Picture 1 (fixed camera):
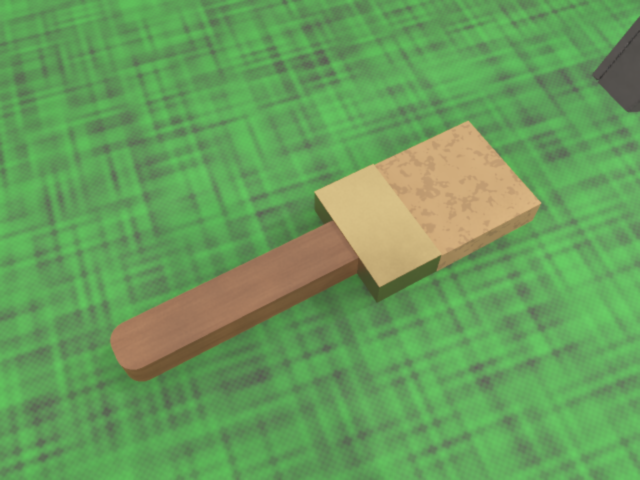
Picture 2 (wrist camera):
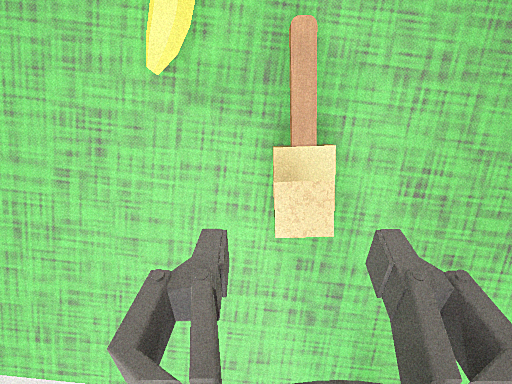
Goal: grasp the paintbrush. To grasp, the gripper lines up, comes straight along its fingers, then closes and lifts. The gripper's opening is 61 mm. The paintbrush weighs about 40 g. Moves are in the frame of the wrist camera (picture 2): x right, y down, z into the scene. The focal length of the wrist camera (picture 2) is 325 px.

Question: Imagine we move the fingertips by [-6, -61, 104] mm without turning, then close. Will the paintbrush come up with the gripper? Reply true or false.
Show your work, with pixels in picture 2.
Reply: Open fingertips: [232, 142] and [313, 142]
Their height above the table: 6 mm
Way in: a finger hits the paintbrush at [317, 163].
Answer: false
